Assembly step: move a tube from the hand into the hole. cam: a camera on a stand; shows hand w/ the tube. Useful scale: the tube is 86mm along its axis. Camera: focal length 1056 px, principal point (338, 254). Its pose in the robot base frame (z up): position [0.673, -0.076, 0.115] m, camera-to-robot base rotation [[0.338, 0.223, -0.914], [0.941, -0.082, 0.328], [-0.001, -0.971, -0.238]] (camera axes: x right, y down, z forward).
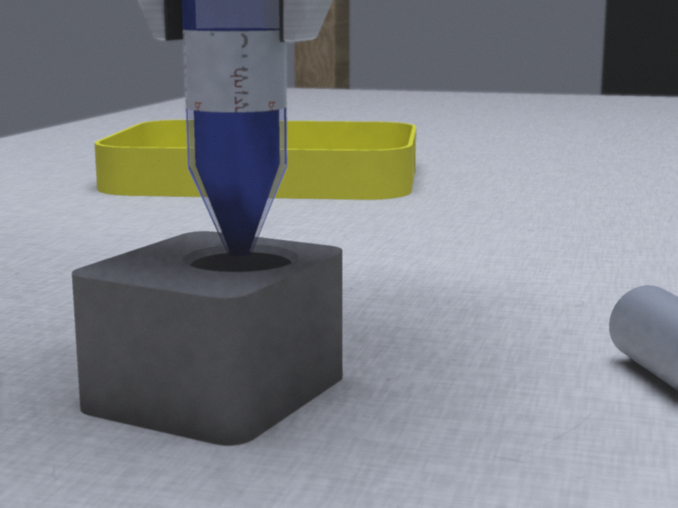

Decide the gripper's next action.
It's lined up and straight, so guide it straight in.
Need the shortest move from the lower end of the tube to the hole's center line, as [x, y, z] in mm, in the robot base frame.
[0.3, 0.3, 0.0]
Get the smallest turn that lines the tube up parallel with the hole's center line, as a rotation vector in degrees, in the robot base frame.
[0, 0, 0]
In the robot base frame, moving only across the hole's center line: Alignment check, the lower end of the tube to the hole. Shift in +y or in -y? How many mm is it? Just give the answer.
0.3 mm +y
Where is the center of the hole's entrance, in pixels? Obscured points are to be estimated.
(240, 257)
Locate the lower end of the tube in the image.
(239, 253)
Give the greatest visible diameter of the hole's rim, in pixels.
101
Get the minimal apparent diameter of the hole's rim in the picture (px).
24
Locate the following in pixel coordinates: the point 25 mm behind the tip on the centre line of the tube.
(237, 168)
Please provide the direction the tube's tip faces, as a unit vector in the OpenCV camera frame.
[0.00, 0.97, 0.24]
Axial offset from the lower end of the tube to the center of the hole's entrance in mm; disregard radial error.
1.2 mm
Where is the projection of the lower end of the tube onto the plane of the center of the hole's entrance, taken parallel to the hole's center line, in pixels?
(239, 257)
